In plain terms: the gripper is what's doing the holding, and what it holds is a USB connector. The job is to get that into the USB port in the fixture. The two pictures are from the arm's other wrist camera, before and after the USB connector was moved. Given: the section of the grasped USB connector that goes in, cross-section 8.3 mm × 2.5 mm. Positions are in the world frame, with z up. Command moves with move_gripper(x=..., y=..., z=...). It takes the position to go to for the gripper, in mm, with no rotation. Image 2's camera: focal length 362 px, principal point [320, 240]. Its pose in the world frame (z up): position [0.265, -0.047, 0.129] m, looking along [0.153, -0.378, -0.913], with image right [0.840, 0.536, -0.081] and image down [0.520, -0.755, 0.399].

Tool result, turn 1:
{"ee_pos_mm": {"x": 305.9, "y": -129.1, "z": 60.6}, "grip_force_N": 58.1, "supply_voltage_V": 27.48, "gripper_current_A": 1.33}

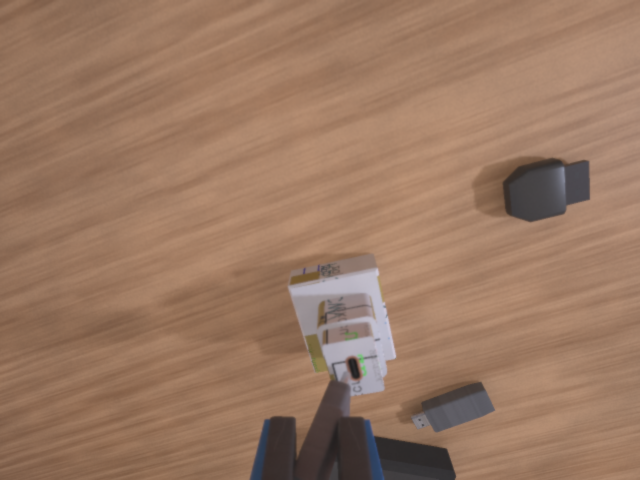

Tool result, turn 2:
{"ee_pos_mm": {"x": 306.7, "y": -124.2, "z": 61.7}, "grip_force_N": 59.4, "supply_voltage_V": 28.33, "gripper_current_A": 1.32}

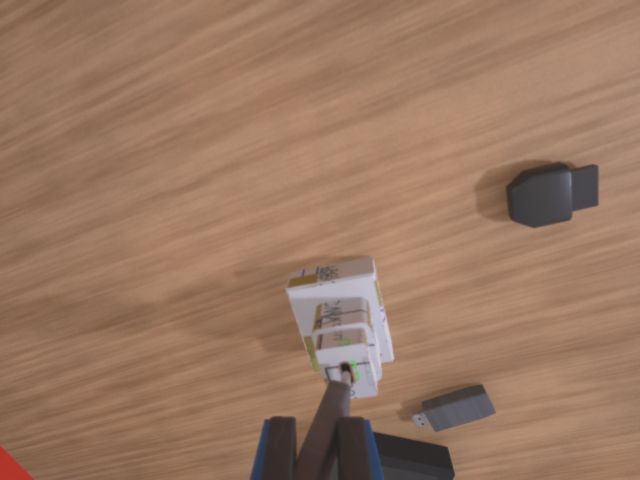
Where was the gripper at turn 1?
{"x": 305.9, "y": -129.1, "z": 60.6}
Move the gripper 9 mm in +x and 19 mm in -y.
move_gripper(x=315.7, y=-143.2, z=61.7)
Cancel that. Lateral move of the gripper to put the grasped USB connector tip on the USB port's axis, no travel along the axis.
move_gripper(x=306.8, y=-124.3, z=61.7)
